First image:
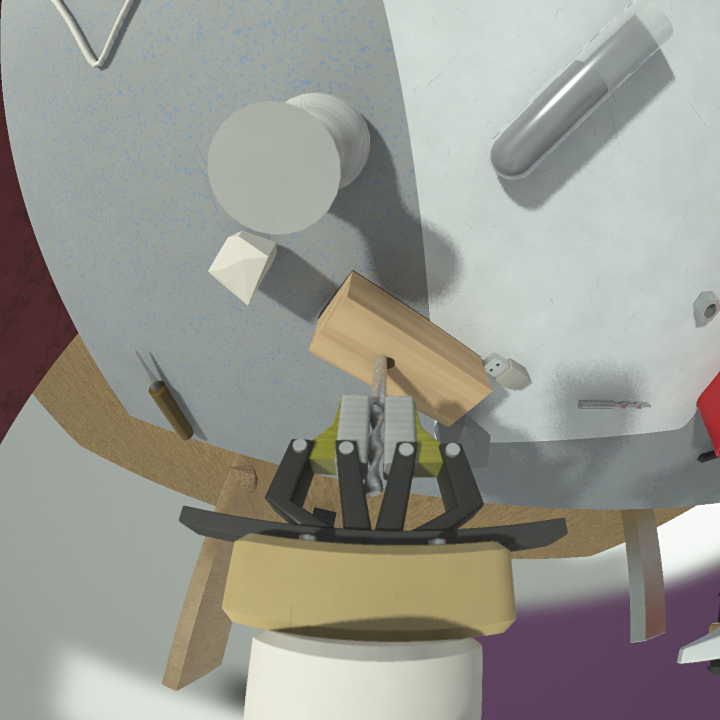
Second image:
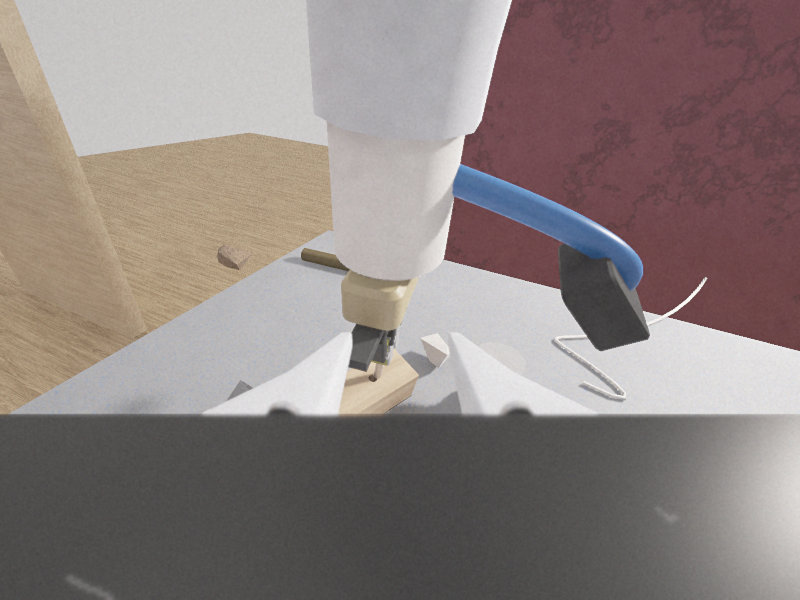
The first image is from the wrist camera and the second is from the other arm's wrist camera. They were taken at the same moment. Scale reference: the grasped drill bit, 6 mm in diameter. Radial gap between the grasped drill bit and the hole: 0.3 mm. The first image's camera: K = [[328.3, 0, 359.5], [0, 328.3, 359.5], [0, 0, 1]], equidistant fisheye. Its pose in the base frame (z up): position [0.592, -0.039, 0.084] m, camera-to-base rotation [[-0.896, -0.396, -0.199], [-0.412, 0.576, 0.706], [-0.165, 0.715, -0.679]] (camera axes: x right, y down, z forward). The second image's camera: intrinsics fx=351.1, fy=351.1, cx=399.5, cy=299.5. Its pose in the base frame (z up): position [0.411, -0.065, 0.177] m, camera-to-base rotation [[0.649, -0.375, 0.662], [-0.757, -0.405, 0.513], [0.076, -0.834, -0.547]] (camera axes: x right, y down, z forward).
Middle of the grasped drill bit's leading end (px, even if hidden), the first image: (380, 359)
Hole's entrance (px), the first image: (387, 363)
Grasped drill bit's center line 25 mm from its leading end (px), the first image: (378, 399)
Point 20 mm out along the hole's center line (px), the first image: (388, 393)
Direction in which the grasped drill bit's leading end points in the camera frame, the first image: [0.08, -0.63, 0.77]
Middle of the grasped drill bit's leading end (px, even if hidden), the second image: (377, 375)
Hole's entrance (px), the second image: (373, 378)
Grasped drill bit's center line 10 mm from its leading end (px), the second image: (379, 367)
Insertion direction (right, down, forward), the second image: [-0.20, 0.73, 0.65]
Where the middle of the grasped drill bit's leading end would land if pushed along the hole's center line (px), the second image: (377, 375)
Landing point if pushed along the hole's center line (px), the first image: (380, 358)

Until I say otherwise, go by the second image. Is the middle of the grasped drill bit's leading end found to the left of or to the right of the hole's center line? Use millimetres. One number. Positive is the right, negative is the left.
+2.6

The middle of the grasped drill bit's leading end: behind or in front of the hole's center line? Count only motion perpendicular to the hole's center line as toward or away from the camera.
Behind

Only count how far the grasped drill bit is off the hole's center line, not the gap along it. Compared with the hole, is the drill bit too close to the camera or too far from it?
Too far

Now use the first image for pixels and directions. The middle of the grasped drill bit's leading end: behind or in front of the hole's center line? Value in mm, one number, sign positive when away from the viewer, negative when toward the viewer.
-2.4

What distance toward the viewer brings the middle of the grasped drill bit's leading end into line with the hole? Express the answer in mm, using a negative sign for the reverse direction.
-2.4
